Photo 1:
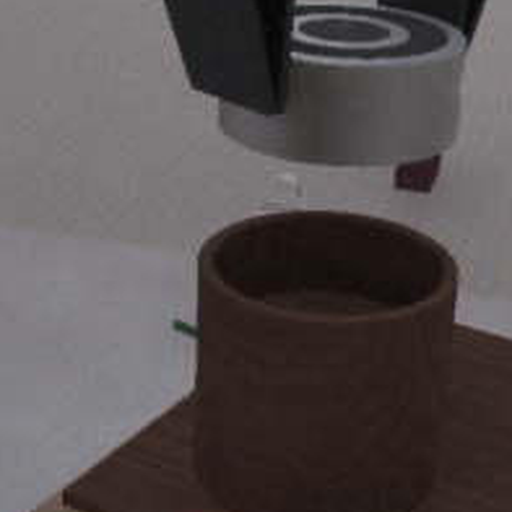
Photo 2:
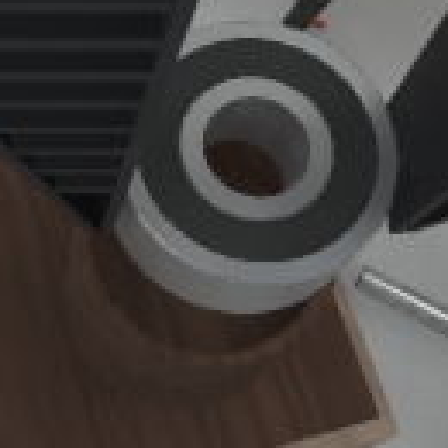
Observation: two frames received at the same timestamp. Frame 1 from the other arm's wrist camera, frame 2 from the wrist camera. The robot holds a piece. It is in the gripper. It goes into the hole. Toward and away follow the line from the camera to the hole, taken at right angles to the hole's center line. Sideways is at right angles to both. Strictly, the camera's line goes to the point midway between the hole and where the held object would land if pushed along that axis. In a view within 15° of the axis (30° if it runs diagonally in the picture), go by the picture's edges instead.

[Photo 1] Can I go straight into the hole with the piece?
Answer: Yes. It's lined up and straight, so push it straight in.
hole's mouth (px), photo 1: (329, 260)
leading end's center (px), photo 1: (338, 124)
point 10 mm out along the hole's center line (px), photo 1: (332, 206)
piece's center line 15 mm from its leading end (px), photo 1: (343, 36)
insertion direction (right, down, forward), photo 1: [-0.07, 0.92, 0.40]
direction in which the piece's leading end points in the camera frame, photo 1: [-0.07, 0.92, 0.39]
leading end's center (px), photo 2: (235, 185)
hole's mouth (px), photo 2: (208, 236)
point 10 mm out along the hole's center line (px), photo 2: (218, 217)
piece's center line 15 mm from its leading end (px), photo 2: (255, 148)
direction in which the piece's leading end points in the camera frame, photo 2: [0.00, 0.35, 0.94]
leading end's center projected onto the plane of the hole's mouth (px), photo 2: (208, 235)
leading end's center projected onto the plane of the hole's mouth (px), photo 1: (329, 260)
